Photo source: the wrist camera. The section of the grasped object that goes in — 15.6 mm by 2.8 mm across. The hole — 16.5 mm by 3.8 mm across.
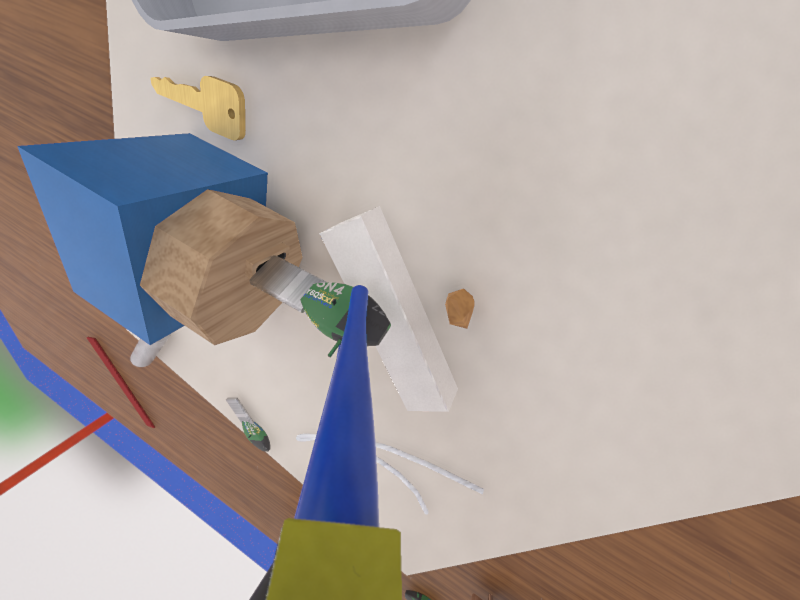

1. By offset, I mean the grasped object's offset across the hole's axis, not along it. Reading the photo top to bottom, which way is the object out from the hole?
Toward the bottom
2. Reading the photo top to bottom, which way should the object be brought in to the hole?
Toward the top
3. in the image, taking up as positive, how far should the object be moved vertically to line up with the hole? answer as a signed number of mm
+4 mm
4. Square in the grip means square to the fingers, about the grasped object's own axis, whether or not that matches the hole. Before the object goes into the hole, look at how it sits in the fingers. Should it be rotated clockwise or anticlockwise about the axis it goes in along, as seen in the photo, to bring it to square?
It should be rotated clockwise.
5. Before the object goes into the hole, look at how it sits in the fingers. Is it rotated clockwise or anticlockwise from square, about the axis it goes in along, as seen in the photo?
It's rotated anticlockwise from square.
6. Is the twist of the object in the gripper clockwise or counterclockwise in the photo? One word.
counterclockwise
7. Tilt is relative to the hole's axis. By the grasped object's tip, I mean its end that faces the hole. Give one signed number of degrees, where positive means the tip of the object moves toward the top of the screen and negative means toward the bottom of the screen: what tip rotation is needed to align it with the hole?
2
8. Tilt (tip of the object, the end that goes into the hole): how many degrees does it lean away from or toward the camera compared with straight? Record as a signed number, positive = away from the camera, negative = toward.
5°
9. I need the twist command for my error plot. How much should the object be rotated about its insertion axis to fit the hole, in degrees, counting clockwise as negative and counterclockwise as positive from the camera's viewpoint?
-26°
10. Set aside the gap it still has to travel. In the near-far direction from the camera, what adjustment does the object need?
Move it farther from the camera.
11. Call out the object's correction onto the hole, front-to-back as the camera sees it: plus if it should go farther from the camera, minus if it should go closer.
+4 mm
